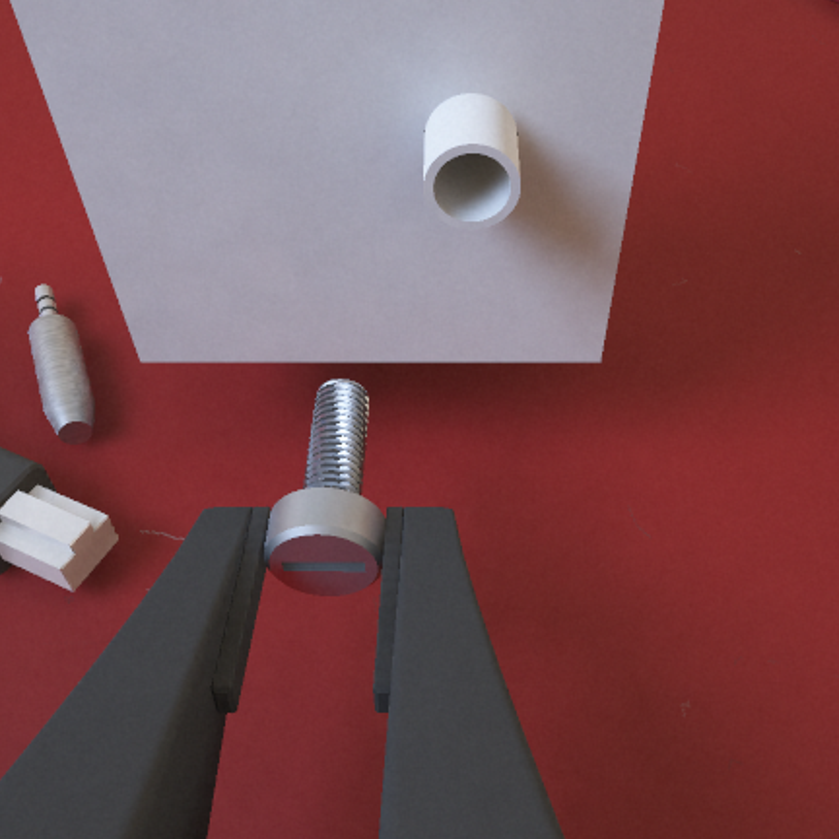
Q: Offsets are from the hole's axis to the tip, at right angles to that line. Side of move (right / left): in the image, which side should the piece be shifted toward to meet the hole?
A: Right
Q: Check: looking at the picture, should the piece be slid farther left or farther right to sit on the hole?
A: Farther right
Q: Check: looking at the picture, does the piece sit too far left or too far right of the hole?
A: Too far left
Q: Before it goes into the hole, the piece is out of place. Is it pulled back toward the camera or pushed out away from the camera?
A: Pushed out
